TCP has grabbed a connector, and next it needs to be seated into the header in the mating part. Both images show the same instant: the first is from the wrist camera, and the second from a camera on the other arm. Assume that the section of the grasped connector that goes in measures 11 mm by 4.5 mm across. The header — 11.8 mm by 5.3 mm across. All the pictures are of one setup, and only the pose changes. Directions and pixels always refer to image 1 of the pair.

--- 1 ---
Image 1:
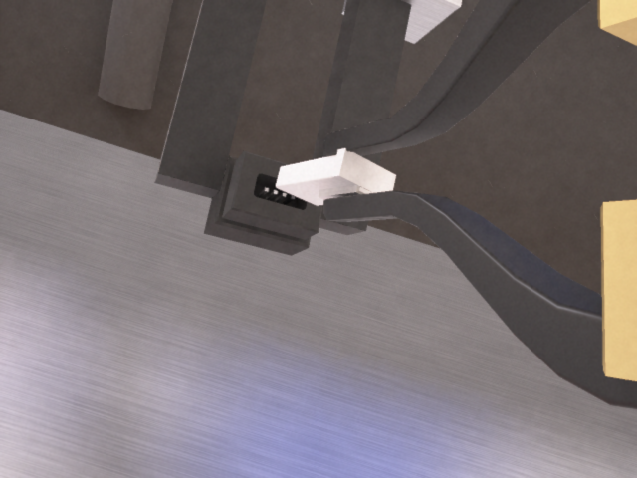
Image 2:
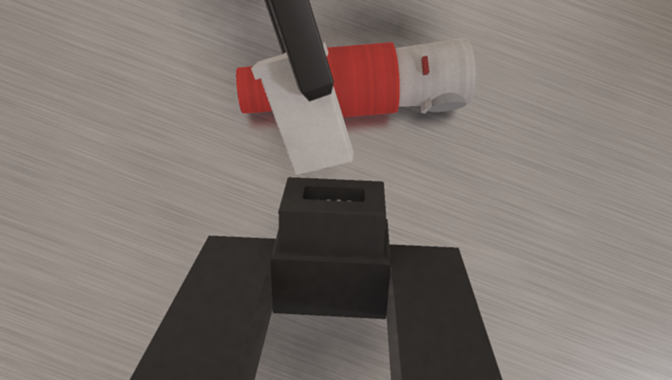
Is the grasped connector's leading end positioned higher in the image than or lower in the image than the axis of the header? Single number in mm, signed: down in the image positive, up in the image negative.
0.3
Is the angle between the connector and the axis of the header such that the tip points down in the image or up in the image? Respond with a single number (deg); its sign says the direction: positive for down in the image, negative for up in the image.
-7
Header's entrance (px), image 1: (281, 191)
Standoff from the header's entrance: 6.1 mm

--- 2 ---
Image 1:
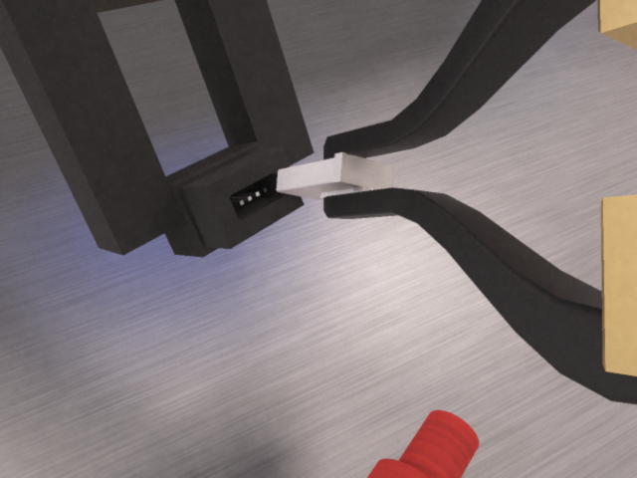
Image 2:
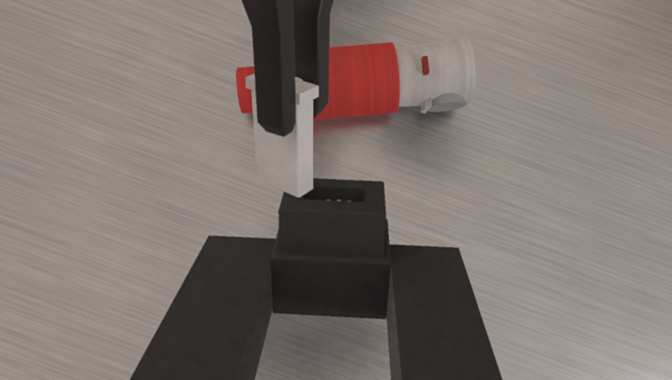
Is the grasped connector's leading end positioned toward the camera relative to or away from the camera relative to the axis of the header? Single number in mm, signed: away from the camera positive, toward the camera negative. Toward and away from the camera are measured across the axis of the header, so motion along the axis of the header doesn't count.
9.8
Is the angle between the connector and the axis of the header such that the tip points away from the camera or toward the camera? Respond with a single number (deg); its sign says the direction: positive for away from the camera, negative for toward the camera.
1
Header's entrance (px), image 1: (257, 195)
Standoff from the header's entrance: 0.4 mm

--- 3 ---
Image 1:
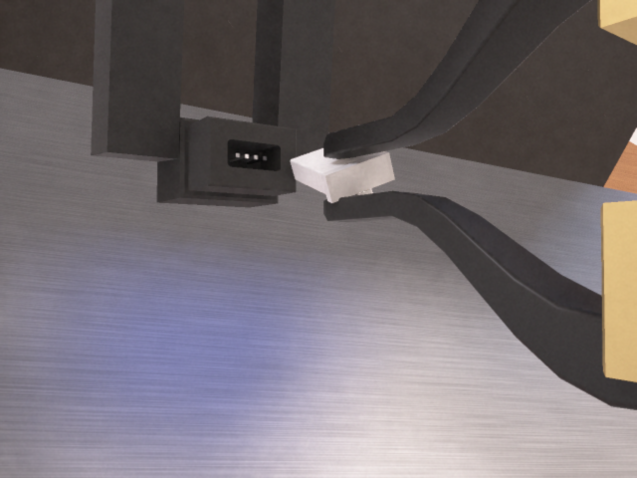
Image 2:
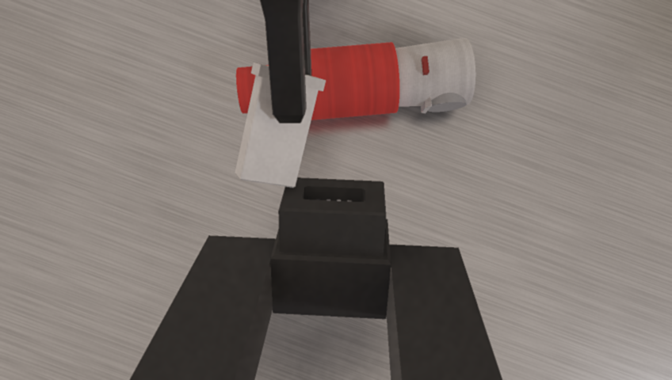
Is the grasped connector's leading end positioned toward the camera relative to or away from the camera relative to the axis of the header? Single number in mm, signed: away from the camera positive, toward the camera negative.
12.6
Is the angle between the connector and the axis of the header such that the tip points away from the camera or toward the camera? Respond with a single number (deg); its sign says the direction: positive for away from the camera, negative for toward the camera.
17
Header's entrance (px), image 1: (254, 155)
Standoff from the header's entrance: 2.0 mm

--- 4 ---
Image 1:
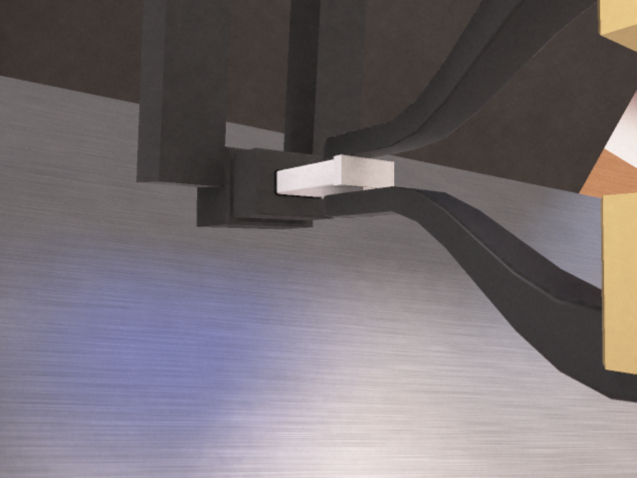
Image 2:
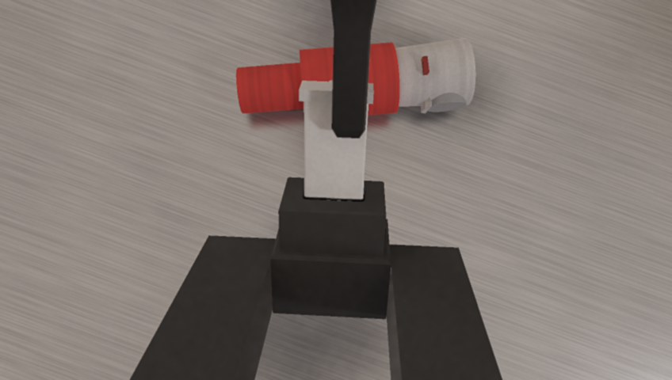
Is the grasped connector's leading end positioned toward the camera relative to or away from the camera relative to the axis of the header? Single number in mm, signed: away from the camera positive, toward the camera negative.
0.0
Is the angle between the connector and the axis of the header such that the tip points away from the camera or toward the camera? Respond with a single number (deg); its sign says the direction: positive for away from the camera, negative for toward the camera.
0
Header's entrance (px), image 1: (298, 184)
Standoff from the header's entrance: 0.2 mm

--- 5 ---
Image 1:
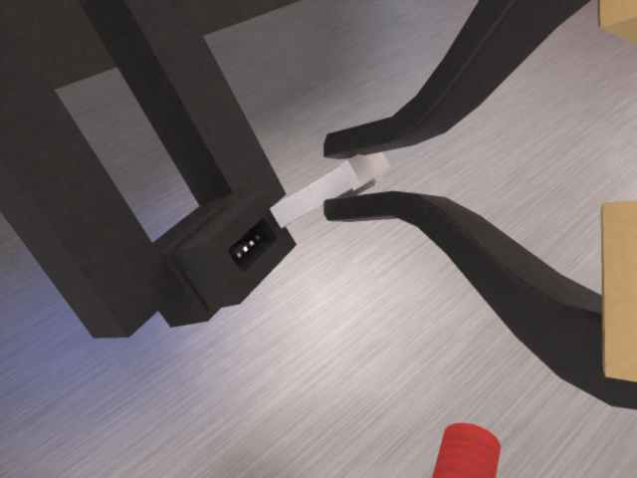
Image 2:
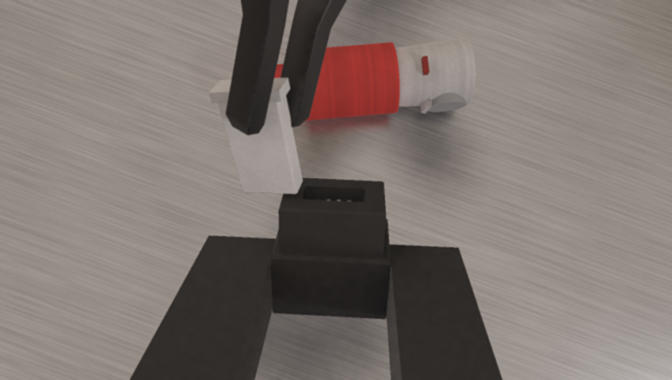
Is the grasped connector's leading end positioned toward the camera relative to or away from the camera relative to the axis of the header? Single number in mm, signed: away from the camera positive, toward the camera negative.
10.9
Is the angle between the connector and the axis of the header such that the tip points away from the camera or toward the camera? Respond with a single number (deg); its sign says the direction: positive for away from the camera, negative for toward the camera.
-6
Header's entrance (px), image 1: (253, 244)
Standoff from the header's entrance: 1.1 mm

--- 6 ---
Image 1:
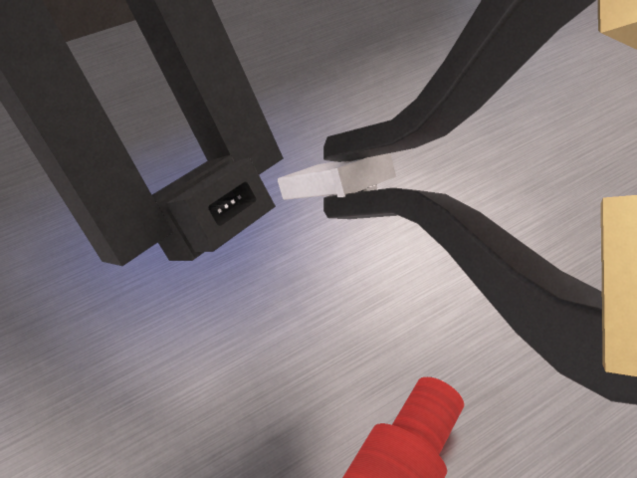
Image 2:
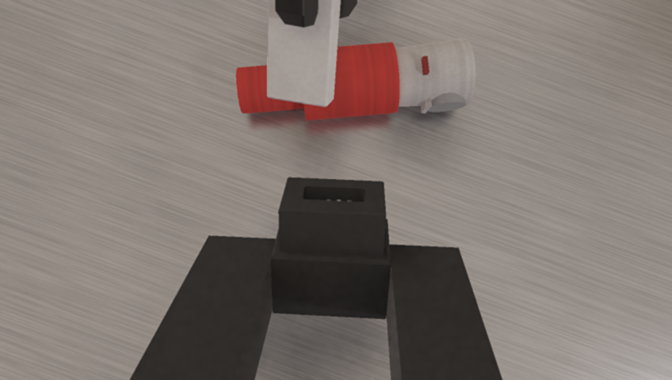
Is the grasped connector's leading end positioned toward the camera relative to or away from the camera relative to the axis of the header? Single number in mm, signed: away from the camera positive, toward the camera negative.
5.9
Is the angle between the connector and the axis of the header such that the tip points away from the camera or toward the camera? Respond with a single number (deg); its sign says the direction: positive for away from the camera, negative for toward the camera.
2
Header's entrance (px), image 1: (232, 203)
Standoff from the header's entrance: 18.6 mm
